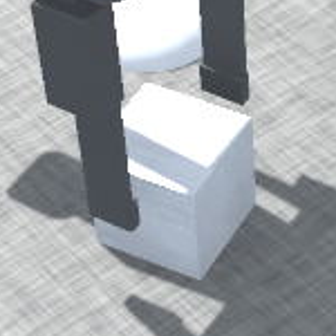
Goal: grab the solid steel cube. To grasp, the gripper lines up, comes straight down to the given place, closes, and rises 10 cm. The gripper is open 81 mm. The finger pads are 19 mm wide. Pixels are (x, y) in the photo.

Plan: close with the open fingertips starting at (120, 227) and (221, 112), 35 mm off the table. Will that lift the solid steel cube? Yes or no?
Yes
